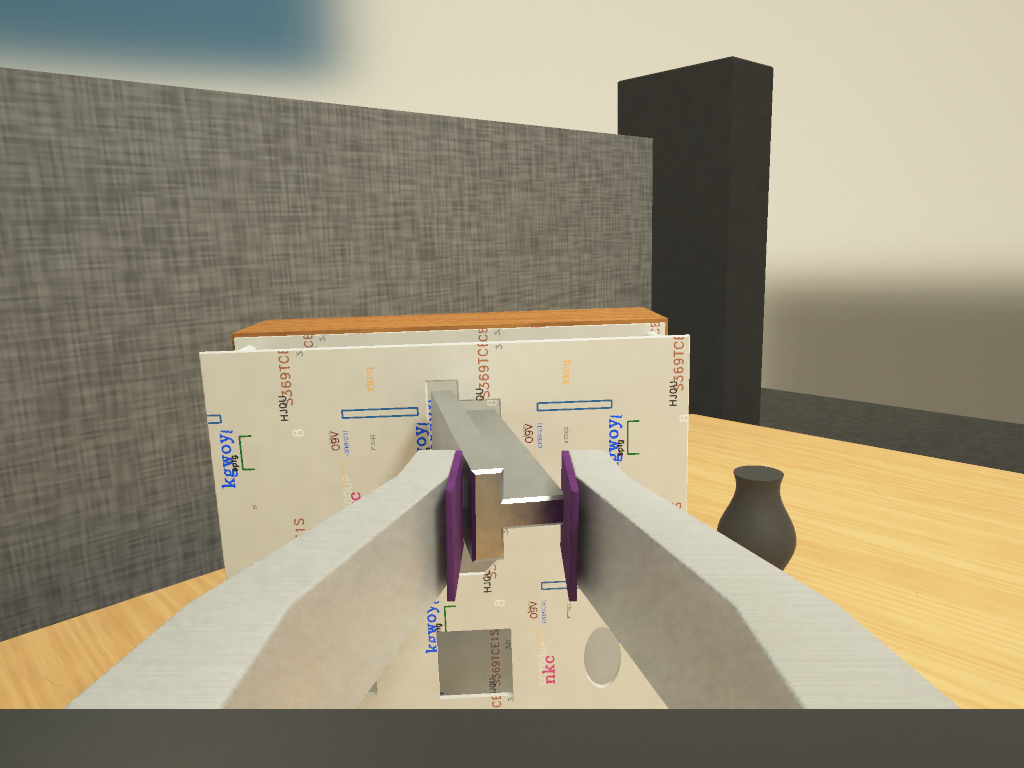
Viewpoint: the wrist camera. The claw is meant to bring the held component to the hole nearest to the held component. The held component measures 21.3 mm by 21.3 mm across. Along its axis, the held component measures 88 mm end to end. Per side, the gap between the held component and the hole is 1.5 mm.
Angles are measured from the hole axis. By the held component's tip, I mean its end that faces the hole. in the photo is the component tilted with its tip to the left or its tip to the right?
left
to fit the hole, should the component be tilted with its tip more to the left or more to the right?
right
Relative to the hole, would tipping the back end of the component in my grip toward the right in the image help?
No
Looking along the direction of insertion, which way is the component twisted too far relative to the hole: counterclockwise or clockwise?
clockwise
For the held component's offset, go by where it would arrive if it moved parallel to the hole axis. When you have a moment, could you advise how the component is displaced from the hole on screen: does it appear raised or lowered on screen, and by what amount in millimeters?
Lowered, 0.9 mm
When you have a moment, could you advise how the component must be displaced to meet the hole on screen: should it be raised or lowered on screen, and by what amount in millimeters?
Raised, 0.9 mm
